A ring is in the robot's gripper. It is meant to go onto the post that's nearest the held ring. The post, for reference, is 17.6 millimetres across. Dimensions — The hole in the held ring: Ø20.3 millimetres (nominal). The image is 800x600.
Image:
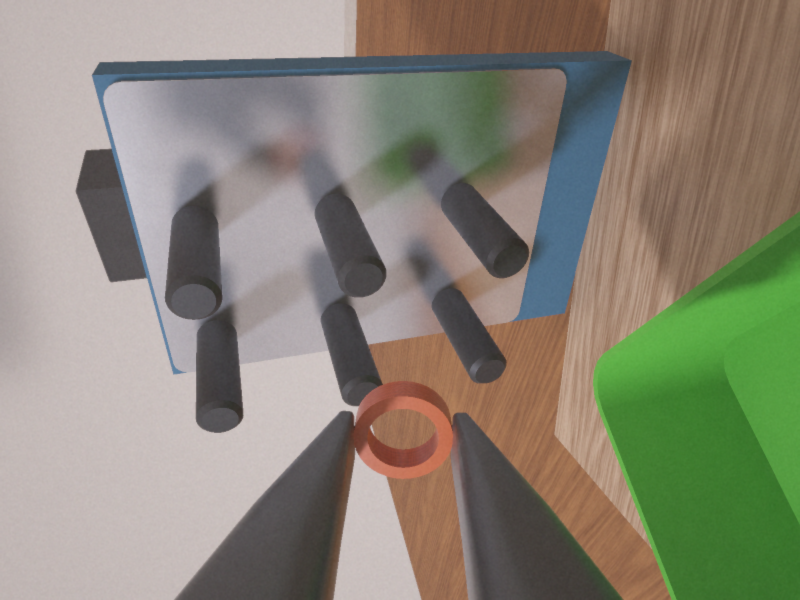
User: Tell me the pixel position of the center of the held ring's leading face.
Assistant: [403, 421]
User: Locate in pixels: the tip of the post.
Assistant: [363, 280]
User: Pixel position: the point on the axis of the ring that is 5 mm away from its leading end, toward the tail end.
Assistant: [403, 431]
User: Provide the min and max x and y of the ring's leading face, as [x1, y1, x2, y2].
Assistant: [356, 380, 450, 459]
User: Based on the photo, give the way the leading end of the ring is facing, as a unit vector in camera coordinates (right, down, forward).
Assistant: [0.01, -0.38, 0.92]
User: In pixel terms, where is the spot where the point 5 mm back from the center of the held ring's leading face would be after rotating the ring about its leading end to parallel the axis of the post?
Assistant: [408, 434]
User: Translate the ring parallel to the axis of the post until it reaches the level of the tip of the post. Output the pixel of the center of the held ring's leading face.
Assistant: [365, 322]
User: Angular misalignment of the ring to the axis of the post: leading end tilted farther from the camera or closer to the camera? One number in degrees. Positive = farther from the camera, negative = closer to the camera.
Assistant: 18.1
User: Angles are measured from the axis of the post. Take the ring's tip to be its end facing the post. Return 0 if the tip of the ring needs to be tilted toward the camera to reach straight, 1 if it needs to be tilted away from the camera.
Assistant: 0
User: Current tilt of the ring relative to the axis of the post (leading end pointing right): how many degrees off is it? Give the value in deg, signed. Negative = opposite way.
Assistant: 12.2
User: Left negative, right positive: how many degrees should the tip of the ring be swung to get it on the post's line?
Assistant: -12.2°
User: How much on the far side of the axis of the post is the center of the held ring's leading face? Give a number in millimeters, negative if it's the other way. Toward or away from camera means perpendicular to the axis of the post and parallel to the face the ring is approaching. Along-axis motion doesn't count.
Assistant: 18.3
